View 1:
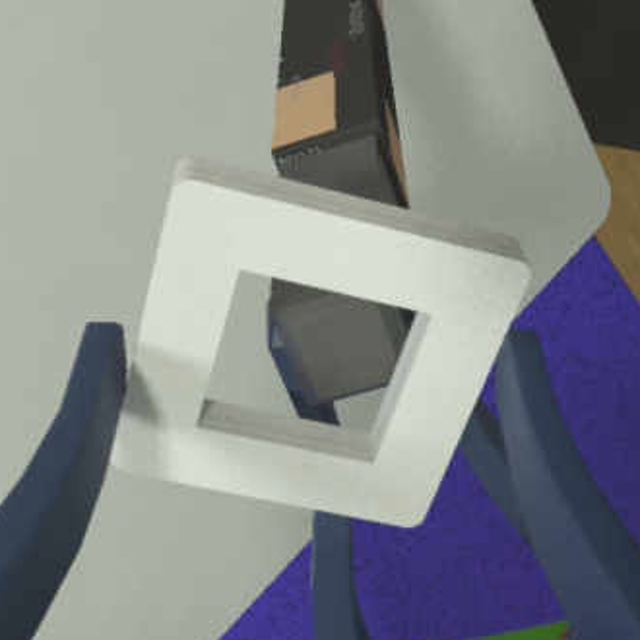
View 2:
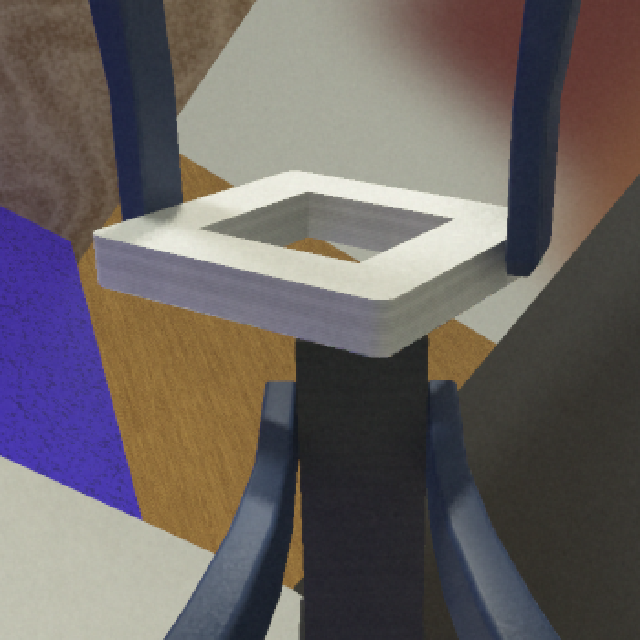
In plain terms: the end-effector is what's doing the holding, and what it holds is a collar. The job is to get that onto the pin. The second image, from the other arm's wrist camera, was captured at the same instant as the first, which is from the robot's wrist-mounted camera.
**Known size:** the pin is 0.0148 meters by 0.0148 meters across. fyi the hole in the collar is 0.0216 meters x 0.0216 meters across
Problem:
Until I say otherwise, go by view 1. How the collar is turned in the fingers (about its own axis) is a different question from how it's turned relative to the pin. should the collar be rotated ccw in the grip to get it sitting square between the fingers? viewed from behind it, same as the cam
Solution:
yes
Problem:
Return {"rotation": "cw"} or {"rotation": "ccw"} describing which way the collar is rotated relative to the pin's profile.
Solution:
{"rotation": "cw"}
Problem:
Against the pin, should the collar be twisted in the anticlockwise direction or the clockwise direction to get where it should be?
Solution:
anticlockwise
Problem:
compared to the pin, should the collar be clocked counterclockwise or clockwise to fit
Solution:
counterclockwise
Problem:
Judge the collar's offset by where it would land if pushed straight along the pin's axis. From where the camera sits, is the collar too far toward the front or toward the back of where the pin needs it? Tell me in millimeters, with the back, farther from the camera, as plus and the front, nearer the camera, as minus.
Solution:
-3.0 mm
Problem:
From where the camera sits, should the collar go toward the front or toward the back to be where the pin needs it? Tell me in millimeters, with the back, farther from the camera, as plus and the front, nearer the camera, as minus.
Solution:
+3.0 mm
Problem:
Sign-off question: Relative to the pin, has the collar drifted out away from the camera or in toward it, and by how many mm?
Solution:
In toward the camera, 3.0 mm
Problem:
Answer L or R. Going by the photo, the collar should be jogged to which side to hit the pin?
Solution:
R
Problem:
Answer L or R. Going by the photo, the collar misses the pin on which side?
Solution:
L
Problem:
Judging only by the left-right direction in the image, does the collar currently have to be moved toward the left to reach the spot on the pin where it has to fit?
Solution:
No
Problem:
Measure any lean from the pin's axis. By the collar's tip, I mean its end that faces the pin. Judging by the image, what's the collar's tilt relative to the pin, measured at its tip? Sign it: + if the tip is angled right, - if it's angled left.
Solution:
-2°
